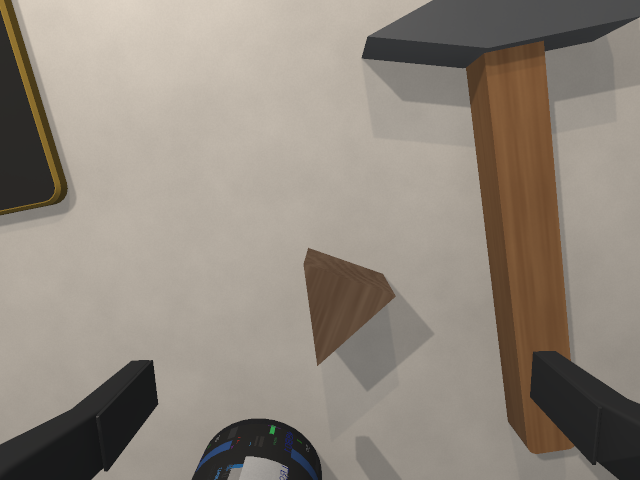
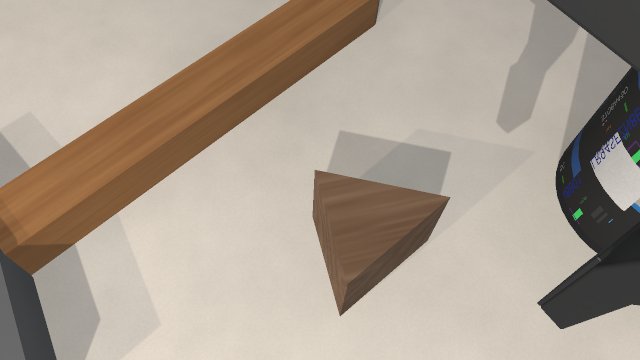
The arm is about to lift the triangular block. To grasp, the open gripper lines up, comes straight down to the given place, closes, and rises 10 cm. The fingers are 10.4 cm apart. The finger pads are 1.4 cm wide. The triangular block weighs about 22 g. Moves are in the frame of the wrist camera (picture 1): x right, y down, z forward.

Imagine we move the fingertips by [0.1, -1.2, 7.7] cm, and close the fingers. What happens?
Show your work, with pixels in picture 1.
Open fingertips: [228, 296] and [441, 290]
Their height above the table: 2.3 cm
Way in: clear.
The fingers overlap it by 1.6 cm from their tips.
Width at the pads: 3.8 cm
Once gripped, the pads press on it head-on.
Weight: about 22 g
Center of mass: [337, 296], 0.7 cm horizontally from the middle of where it's gripped
The pads can hold that.
Answer: It's held firmly, and lifts cleanly.

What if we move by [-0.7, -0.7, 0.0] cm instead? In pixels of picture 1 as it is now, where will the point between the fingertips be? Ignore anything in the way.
[316, 354]

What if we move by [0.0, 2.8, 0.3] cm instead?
[340, 473]

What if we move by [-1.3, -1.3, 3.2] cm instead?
[300, 308]
